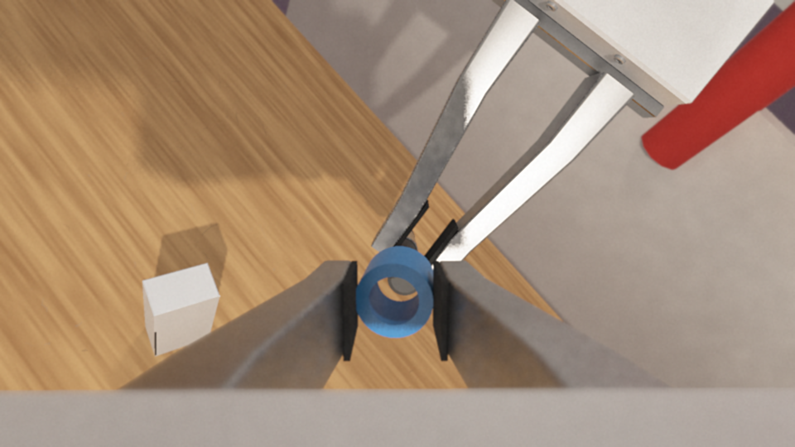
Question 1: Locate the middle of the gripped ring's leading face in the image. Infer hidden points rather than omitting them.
(399, 279)

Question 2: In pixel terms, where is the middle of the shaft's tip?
(405, 279)

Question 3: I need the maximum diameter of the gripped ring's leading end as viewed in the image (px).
70 px

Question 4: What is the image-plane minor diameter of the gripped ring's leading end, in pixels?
66 px

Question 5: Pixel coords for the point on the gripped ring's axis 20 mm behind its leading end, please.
(393, 301)

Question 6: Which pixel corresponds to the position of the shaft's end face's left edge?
(391, 279)

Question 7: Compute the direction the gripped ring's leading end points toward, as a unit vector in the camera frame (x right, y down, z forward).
[0.10, -0.22, 0.97]

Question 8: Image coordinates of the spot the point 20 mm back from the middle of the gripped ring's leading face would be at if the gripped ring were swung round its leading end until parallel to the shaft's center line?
(400, 294)

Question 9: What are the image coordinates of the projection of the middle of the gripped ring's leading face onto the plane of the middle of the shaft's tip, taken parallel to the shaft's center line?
(399, 261)

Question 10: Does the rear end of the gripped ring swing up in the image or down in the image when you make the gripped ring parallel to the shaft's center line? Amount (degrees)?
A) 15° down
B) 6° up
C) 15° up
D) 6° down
B

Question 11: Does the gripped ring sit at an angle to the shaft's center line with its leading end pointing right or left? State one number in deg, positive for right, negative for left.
6

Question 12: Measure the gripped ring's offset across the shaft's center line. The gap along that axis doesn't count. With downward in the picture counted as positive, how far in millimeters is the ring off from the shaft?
-7.1 mm
